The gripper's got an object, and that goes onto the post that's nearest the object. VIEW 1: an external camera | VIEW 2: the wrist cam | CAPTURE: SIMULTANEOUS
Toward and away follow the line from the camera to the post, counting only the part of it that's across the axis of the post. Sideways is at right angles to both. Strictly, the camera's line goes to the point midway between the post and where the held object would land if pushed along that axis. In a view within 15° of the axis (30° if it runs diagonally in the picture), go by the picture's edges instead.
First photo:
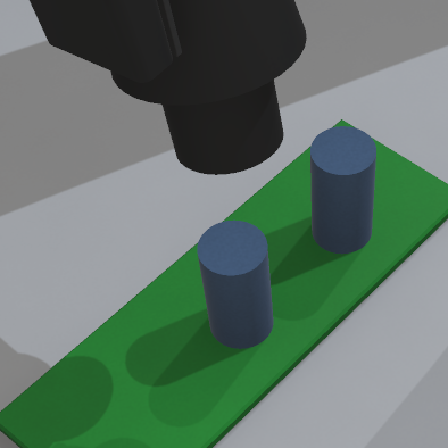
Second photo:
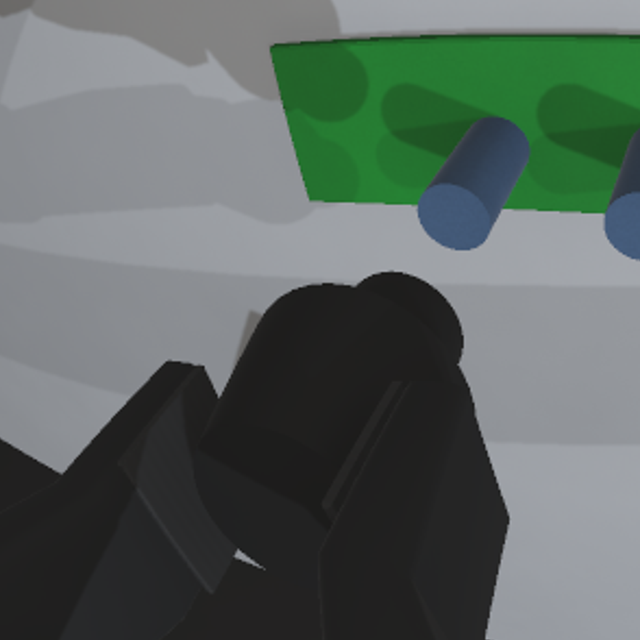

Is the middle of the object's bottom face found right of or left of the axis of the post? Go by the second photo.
right
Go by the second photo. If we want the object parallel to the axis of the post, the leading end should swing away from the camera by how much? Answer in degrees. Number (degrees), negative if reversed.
-13
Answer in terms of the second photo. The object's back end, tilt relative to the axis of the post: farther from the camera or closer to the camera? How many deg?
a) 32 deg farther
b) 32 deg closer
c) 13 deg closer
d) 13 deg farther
c
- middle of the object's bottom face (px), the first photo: (229, 142)
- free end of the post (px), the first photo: (232, 247)
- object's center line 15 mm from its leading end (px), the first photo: (213, 70)
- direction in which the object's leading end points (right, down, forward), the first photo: [0.13, 0.66, 0.74]
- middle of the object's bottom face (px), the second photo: (403, 330)
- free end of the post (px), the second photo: (453, 218)
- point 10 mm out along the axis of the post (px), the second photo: (434, 249)
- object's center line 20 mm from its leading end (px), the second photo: (355, 402)
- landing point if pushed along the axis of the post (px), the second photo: (462, 222)
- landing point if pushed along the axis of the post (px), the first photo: (241, 244)
